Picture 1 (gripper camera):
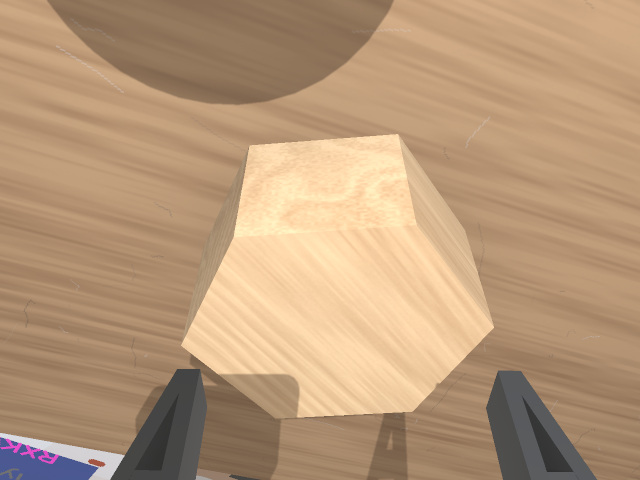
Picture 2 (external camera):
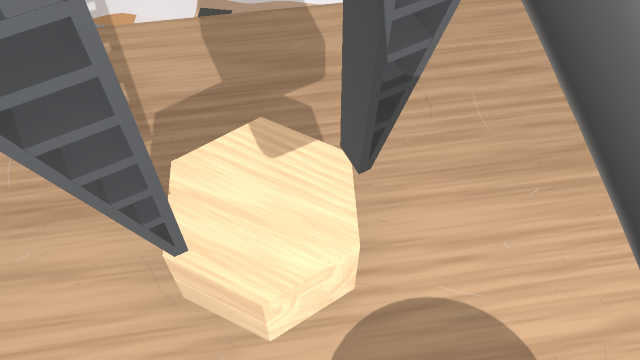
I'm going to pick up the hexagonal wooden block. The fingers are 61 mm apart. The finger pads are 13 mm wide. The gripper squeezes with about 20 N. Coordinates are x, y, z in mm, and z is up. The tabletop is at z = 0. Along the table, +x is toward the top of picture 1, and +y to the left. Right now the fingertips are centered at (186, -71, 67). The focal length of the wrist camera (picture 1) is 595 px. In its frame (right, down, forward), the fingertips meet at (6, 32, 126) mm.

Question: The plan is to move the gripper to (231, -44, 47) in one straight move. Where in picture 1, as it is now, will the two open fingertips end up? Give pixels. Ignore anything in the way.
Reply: (44, 156) and (367, 158)

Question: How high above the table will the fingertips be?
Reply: 47 mm

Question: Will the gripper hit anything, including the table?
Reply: No
